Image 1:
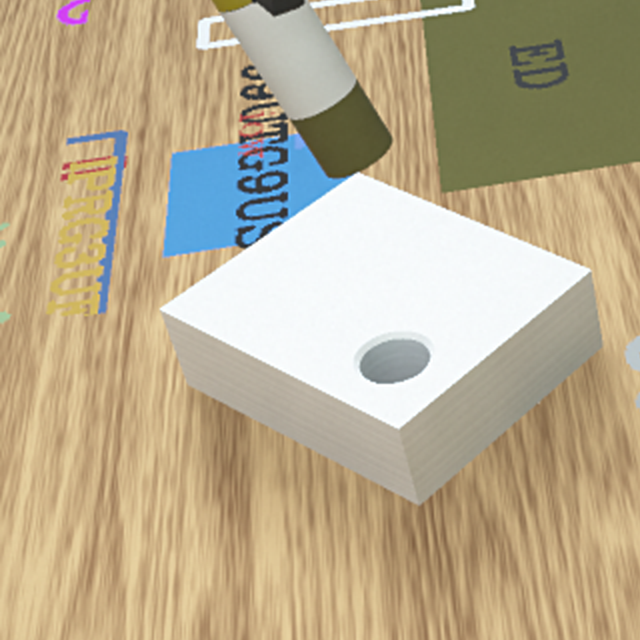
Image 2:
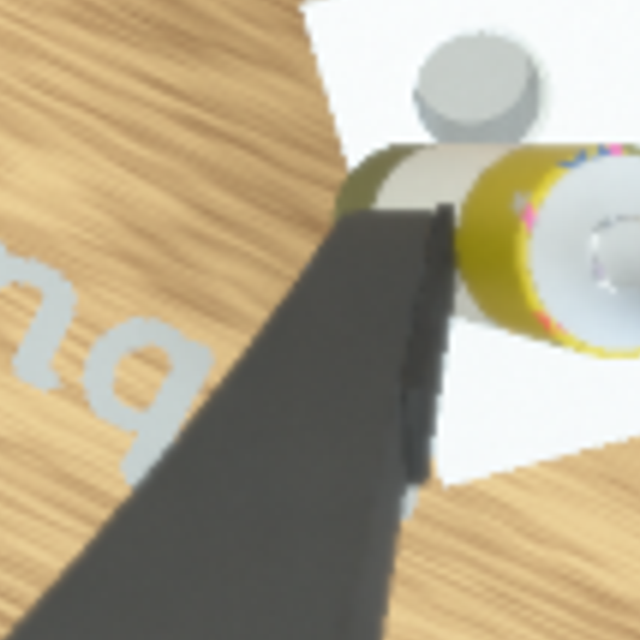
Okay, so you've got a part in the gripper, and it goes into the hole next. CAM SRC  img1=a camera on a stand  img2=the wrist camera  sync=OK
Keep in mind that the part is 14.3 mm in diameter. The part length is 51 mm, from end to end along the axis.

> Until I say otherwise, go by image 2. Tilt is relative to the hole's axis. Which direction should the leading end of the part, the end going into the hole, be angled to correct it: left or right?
right
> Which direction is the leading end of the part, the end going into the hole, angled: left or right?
left
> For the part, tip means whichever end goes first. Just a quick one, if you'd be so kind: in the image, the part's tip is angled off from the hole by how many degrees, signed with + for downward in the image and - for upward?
+12.2°
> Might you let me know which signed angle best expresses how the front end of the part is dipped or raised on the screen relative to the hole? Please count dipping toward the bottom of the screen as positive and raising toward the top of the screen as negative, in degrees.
+12.2°
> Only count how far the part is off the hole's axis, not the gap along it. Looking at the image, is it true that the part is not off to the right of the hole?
Yes
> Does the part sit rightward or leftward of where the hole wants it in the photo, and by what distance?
Leftward, 9 mm
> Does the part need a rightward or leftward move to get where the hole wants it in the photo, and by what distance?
Rightward, 9 mm
